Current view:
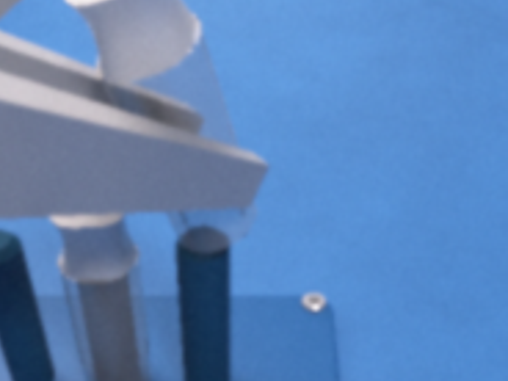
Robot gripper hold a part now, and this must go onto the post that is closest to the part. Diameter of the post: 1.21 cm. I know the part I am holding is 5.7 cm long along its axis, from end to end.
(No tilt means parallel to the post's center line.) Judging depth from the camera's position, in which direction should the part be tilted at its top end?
Away from the camera's position

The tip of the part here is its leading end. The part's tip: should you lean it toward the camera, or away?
toward

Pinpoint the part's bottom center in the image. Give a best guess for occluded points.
(216, 221)

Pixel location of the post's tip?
(202, 236)

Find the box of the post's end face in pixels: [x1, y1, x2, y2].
[183, 225, 220, 248]

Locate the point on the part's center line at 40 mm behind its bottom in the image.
(152, 58)

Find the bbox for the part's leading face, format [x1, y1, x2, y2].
[176, 189, 256, 253]

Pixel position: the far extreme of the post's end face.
(201, 225)

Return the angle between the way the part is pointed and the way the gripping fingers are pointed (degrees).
42.7°

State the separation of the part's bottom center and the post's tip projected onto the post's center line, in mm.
3.5 mm

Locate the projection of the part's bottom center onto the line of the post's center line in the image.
(201, 223)

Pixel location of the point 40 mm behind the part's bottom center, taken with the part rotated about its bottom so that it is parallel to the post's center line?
(212, 24)

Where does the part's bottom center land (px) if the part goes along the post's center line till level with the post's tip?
(216, 234)
